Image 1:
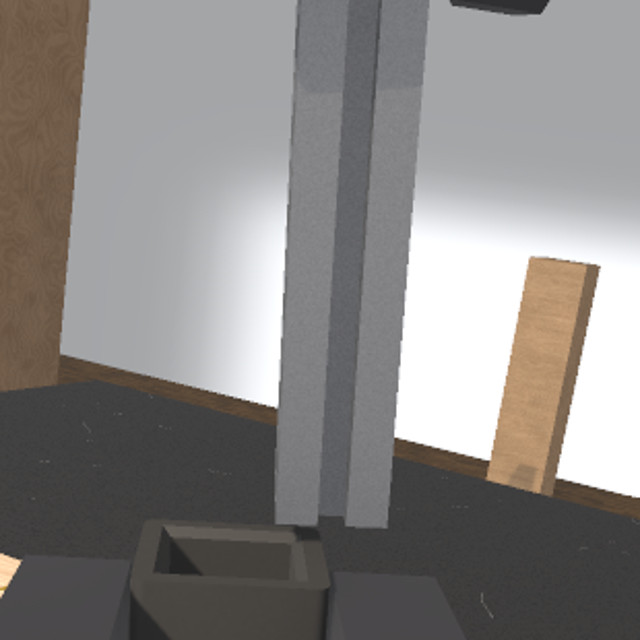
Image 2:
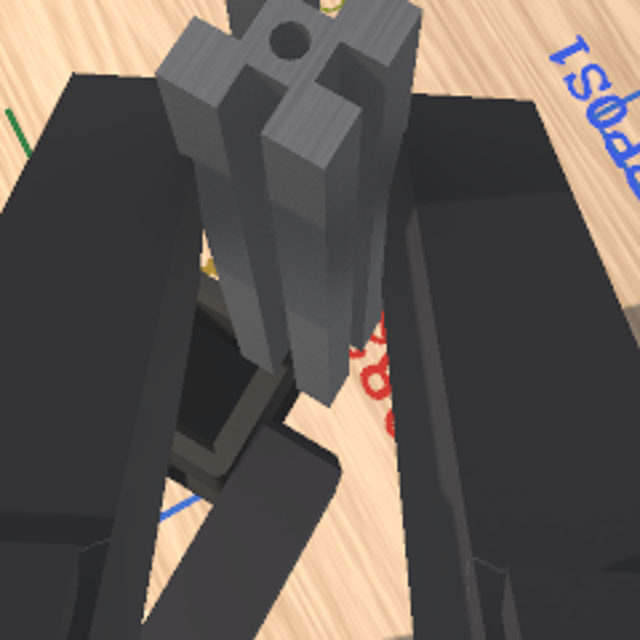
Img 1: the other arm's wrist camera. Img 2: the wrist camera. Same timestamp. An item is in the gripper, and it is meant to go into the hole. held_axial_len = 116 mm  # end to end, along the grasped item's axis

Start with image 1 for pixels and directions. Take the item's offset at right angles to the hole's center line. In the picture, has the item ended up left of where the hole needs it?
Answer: No
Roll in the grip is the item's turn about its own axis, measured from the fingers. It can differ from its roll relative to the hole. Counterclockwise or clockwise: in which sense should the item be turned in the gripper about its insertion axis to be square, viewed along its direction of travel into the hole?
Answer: Counterclockwise
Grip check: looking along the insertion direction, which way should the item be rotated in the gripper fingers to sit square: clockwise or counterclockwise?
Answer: Counterclockwise
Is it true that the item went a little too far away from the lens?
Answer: Yes
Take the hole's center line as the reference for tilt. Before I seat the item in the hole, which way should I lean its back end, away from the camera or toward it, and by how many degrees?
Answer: Away from the camera, by 2 degrees.
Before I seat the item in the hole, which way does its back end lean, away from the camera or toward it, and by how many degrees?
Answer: Toward the camera, by 2 degrees.
